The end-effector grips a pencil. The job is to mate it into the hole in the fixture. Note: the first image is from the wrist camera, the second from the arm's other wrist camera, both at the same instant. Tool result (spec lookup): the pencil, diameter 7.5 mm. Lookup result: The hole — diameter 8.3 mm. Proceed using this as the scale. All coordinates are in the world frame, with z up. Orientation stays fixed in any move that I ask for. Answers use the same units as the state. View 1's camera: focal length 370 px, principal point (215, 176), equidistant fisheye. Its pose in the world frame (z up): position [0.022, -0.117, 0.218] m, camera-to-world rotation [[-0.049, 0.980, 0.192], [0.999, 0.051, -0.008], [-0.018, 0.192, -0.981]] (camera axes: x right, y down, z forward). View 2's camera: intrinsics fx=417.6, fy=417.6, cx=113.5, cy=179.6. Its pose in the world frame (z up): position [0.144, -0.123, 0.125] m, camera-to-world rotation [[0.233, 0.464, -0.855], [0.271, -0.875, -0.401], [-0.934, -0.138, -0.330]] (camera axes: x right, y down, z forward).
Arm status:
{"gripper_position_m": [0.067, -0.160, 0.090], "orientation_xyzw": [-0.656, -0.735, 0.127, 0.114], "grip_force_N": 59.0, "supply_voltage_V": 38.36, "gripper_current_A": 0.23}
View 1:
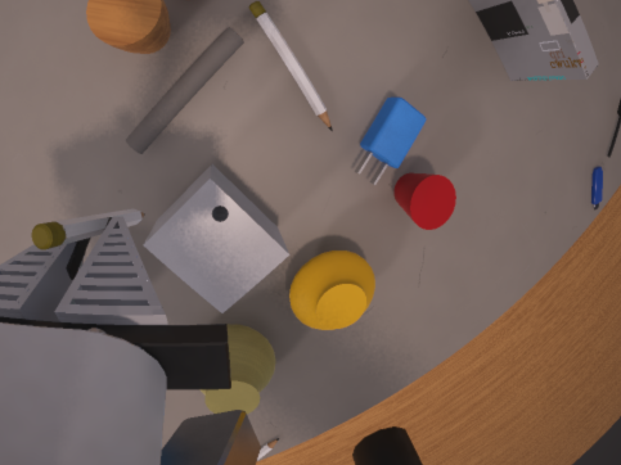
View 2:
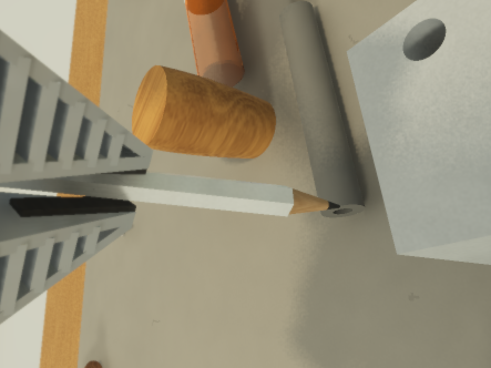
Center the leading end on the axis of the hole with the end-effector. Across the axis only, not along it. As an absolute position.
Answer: [0.065, -0.122, 0.090]
